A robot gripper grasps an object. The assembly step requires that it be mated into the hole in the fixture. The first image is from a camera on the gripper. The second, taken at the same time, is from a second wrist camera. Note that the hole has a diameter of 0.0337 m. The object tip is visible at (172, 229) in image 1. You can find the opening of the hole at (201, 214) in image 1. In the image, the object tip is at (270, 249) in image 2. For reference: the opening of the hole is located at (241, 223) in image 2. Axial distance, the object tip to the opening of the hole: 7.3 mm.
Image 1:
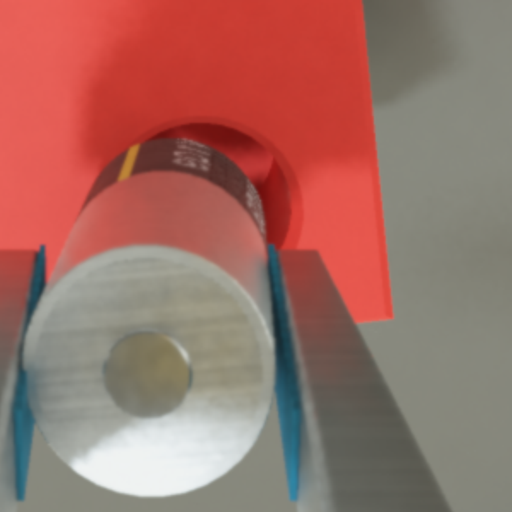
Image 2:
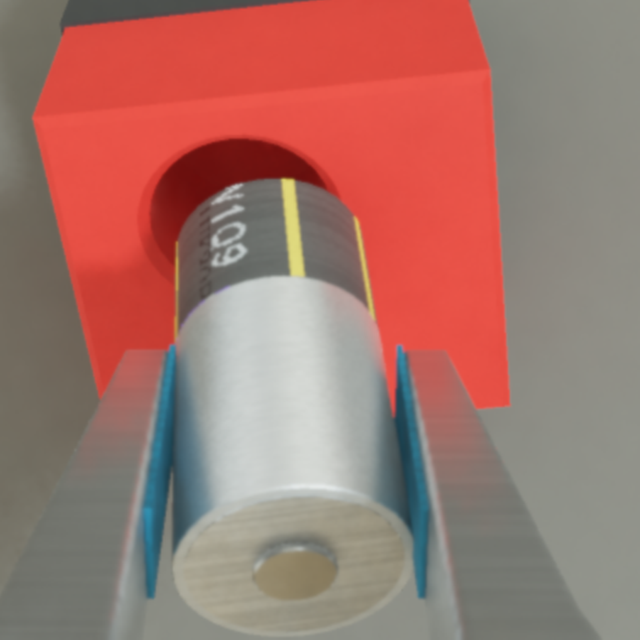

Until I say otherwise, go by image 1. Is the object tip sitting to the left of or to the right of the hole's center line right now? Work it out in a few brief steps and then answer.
Tip at (172, 229), hole at (201, 214)
Gap along the axis ≈ 7.3 mm
Pushed straight in, it lands at (172, 212)
Its miss has a component of 28.7 px left
Scale that way ≈ 5.43 px/mm
Offset = 28.7 / 5.43 = 5.3 mm
Answer: left

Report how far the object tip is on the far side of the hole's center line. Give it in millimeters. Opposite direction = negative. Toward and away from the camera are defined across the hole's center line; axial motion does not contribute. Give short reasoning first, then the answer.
Image 1: tip at (172, 229), hole at (201, 214)
Image 2: tip at (270, 249), hole at (241, 223)
Let g be the gap along the axis, d the offset away from image 1's camera, and s the offset to the right in image 1
s ≈ -5.3 mm
In image 1 it looks 2.2 mm out along the axis: 0.39 g + 0.92 d + 0.03 s = 2.2
In image 2 it looks 4.2 mm out along the axis: 0.58 g - 0.81 d + 0.1 s = 4.2
Solving: g = 7.4 mm, d = -0.6 mm
Answer: -0.6

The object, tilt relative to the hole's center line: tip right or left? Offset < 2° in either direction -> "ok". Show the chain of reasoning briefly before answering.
Tip at (172, 229)
50 mm back along its center line: (153, 338)
If it were straight, that would be at (177, 380)
The difference has a component of 21.2 px left
At about 7.23 px/mm, that's 21.2 / 7.23 = 2.9 mm
Its rear end leans asin(2.9 / 50) = 3° that way, so its tip points right
Answer: right

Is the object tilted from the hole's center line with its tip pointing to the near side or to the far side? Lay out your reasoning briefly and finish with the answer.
Tip at (172, 229)
50 mm back along its center line: (153, 338)
If it were straight, that would be at (177, 380)
The difference has a component of 41.2 px to the near side
At about 6.75 px/mm, that's 41.2 / 6.75 = 6.1 mm
Its rear end leans asin(6.1 / 50) = 7° that way, so its tip points to the far side
Answer: far side

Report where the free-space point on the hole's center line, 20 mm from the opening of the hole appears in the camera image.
(205, 262)

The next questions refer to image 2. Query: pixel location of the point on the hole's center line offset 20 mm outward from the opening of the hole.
(237, 294)

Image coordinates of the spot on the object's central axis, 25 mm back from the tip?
(278, 359)

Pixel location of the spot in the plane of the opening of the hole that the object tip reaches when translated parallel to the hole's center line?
(270, 225)
